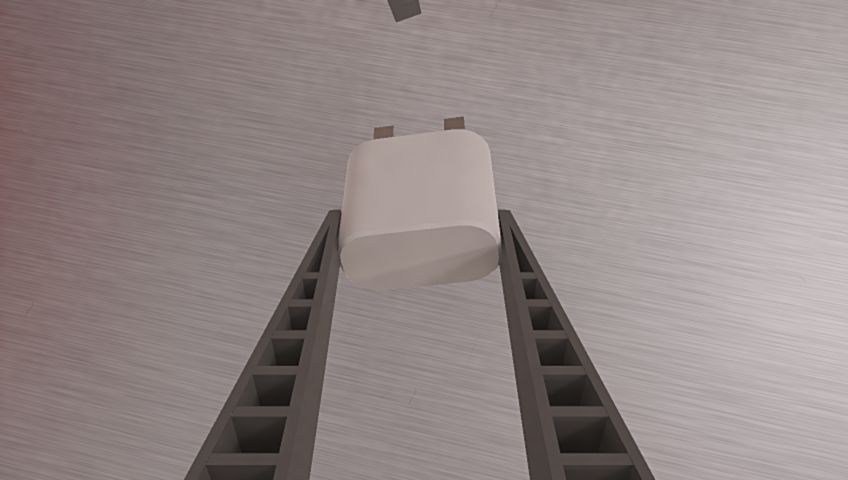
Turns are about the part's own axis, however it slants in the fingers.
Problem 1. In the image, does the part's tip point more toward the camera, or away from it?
away
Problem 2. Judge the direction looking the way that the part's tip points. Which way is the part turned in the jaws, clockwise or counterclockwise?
counterclockwise
